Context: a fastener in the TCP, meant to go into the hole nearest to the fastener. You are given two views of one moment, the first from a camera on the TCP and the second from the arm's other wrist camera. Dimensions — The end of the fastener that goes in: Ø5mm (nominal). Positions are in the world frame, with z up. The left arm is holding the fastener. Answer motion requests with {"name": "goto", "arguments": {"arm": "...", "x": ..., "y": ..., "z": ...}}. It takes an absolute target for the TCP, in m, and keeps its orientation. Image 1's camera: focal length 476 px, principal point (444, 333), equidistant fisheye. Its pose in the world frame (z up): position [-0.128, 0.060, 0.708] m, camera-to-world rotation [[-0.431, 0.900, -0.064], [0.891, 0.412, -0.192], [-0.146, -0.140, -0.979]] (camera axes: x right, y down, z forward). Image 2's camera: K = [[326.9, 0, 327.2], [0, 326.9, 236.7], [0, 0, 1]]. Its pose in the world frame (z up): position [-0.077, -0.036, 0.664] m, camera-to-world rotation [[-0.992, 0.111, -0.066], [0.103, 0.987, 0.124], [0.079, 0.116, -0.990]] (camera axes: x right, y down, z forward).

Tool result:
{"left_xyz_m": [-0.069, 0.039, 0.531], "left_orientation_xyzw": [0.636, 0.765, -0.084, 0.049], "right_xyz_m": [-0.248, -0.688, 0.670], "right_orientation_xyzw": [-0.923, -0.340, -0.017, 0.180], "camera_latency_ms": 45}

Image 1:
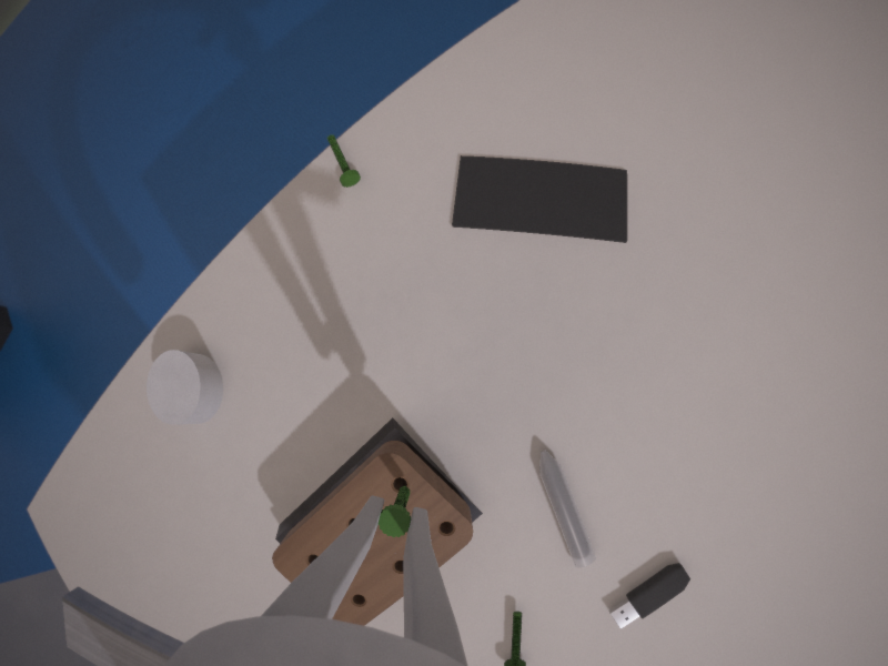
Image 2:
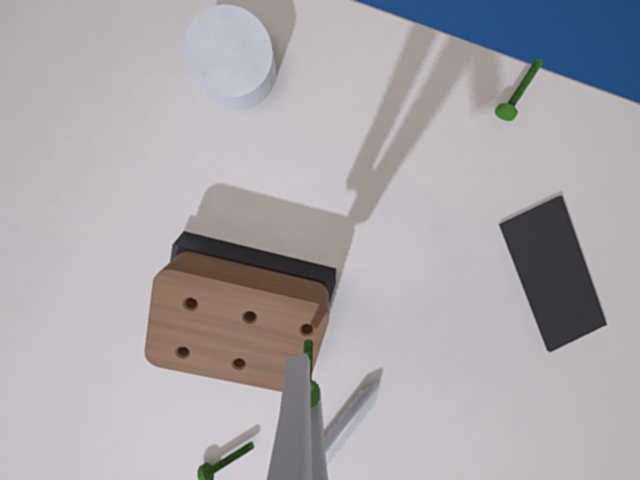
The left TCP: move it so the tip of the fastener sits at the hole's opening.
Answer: {"name": "goto", "arguments": {"arm": "left", "x": -0.069, "y": 0.035, "z": 0.524}}
